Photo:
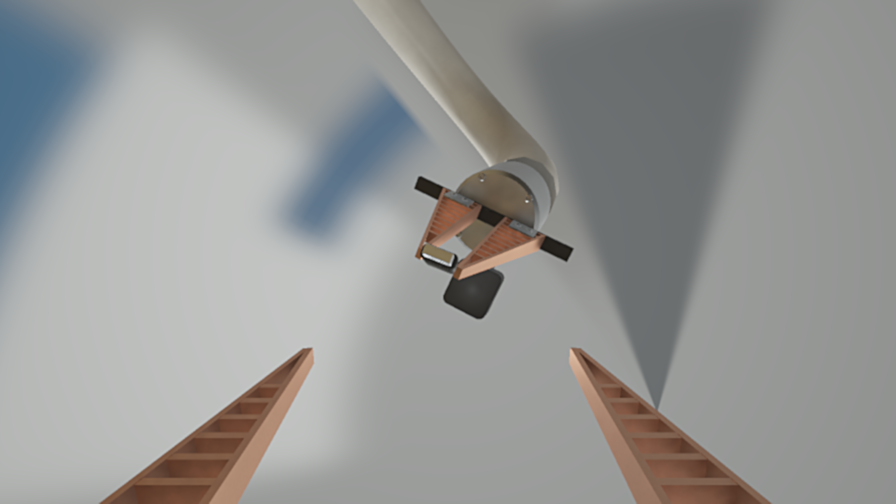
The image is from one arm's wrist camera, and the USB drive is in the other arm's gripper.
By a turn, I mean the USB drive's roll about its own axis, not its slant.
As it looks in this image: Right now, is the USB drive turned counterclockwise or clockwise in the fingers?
Counterclockwise
